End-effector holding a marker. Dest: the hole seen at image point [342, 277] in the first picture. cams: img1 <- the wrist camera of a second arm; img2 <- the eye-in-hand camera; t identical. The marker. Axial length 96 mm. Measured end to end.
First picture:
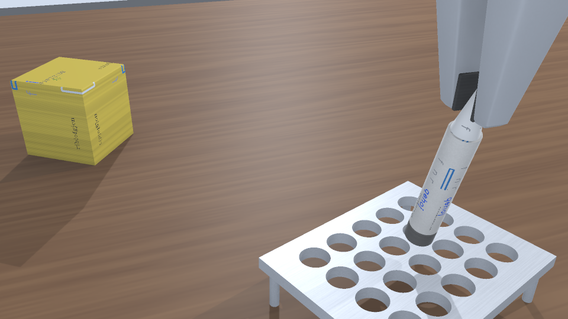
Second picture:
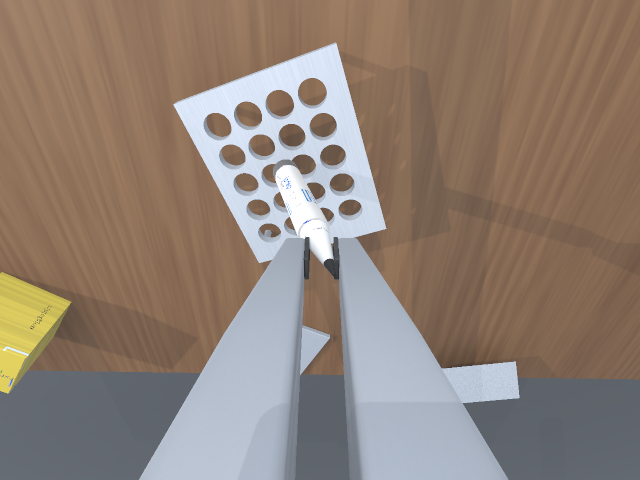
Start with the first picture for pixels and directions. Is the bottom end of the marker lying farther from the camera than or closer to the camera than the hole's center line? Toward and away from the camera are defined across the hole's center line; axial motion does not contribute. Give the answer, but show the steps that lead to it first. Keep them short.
The first picture: leading end at (418, 236), hole at (342, 277)
The second picture: leading end at (284, 170), hole at (295, 225)
Let g be the gap along the axis, d the offset away from the first picture's camera, and s the offset to the right in the first picture
s ≈ 32.7 mm
In the first picture it looks 23.6 mm out along the axis: 0.76 g + 0.65 d - 0.05 s = 23.6
In the second picture it looks -9.5 mm across the axis (right is positive): -0.88 d + 0.47 s = -9.5
Solving: g = 9.0 mm, d = 28.3 mm
Answer: Farther
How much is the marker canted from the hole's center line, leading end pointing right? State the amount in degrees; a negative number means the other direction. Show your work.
Leading end at (418, 236)
50 mm back along its center line: (451, 162)
If it were straight, that would be at (433, 145)
The difference has a component of 18.3 px right
At about 2.39 px/mm, that's 18.3 / 2.39 = 7.7 mm
Its rear end leans asin(7.7 / 50) = 9° that way, so its leading end points left
Answer: -9
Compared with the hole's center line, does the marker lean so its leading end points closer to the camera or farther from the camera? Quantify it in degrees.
12° farther
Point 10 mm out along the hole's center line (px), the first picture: (343, 260)
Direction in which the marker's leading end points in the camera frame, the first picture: [-0.11, 0.73, 0.68]
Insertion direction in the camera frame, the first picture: [-0.01, 0.87, 0.48]
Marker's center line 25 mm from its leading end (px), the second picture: (293, 189)
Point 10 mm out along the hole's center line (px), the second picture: (294, 234)
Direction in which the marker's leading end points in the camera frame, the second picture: [-0.26, -0.54, 0.80]
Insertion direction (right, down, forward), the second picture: [0.00, -0.56, 0.83]
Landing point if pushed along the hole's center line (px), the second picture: (286, 164)
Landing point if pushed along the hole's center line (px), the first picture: (415, 251)
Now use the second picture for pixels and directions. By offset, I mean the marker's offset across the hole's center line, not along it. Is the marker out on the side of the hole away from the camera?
No
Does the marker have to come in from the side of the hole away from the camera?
No
